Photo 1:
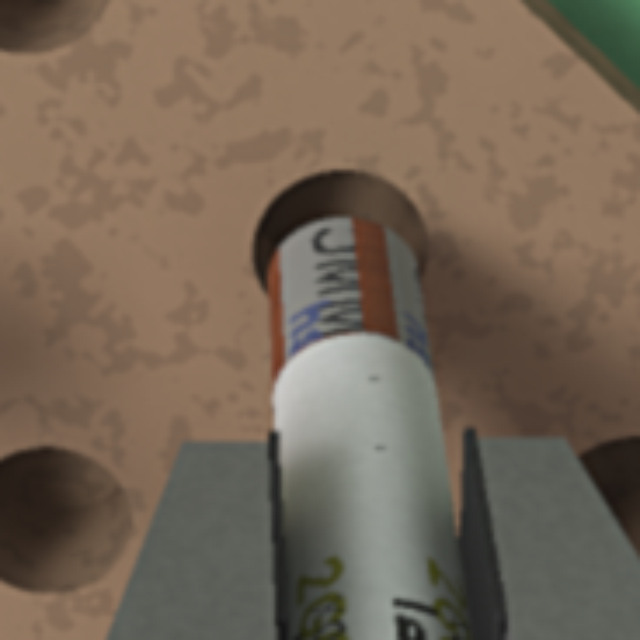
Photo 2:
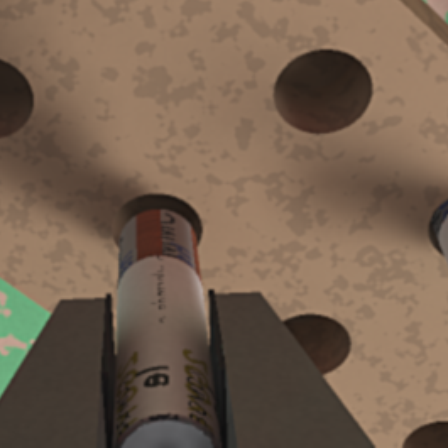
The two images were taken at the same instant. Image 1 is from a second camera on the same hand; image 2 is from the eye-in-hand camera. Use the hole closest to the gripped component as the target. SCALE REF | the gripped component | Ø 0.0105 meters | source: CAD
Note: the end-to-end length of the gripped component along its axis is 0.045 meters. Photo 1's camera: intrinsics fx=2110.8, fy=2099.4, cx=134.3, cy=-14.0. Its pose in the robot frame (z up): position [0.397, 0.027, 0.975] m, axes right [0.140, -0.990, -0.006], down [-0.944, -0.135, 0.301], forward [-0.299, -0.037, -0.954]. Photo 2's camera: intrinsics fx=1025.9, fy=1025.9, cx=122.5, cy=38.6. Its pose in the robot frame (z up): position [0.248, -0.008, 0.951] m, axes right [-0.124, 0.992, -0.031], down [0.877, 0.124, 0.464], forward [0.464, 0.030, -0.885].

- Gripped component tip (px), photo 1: [342, 275]
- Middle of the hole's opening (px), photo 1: [340, 250]
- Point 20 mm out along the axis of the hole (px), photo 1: [368, 385]
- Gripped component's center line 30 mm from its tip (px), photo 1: [373, 588]
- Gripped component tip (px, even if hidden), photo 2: [157, 243]
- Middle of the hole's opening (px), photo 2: [157, 230]
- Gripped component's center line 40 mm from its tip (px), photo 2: [166, 436]
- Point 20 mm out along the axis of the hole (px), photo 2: [156, 334]
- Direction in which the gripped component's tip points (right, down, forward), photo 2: [0.01, -0.28, 0.96]
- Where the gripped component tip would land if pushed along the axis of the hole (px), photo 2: [157, 228]
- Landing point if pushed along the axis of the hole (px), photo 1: [338, 256]
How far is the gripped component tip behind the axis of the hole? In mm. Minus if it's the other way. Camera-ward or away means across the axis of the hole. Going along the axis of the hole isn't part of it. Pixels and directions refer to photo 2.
-0.4
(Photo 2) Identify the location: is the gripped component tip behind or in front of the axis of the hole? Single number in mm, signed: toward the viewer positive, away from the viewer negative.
0.4
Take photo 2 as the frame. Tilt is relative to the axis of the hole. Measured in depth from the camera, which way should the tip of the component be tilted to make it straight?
Toward the camera
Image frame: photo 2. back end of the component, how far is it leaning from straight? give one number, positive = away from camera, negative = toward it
-11°
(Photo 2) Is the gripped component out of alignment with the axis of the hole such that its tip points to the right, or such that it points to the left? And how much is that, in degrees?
Left, 1°
